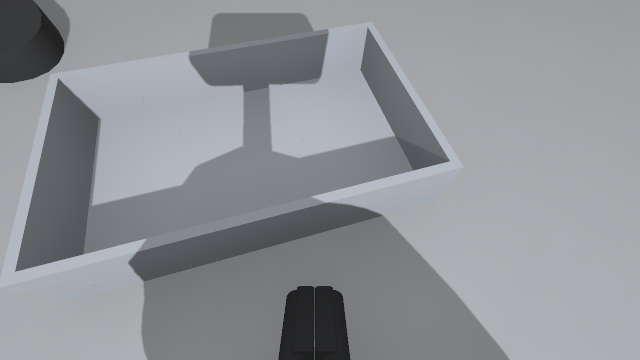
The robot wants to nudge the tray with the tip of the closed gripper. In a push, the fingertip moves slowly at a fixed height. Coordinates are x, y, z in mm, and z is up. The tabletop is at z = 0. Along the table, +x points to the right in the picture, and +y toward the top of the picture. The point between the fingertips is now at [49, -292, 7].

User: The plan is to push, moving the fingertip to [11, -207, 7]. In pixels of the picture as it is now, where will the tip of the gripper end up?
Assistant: [245, 133]

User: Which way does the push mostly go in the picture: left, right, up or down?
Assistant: up

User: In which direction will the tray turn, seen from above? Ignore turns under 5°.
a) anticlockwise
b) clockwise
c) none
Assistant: c

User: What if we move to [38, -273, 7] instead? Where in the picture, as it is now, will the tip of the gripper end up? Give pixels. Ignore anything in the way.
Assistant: [288, 258]

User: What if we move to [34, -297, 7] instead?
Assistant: [273, 319]

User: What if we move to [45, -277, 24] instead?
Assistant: [304, 257]
